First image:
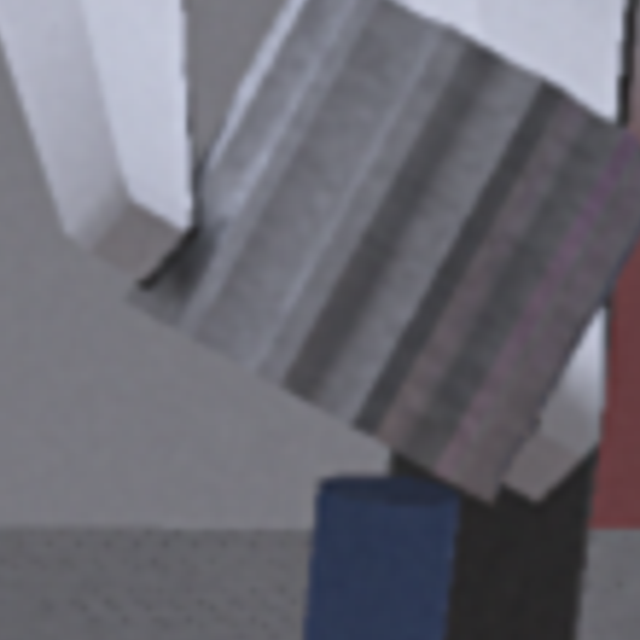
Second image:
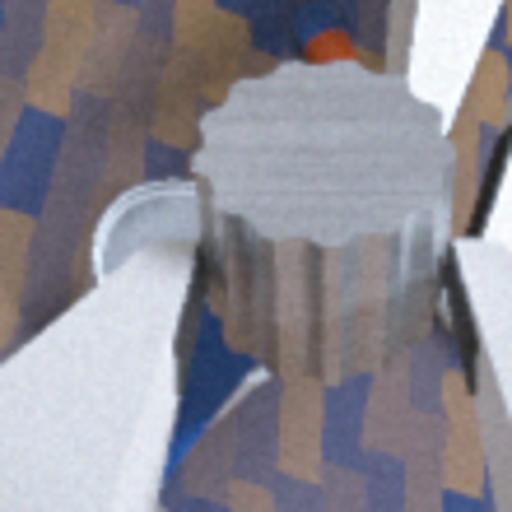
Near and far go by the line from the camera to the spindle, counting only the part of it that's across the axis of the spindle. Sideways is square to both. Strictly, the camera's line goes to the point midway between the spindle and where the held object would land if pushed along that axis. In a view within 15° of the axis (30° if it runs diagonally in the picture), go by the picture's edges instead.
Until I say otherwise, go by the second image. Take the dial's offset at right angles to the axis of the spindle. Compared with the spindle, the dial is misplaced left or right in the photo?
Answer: Right

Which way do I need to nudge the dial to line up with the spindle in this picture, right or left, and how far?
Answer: Left, 5 mm

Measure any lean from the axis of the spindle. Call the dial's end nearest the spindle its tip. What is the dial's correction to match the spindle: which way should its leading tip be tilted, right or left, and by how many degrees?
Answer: Left, 23 degrees

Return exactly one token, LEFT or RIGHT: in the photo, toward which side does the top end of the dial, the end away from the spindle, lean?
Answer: LEFT

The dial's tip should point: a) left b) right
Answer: a

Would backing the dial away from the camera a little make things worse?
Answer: Yes

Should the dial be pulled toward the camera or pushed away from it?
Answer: pulled
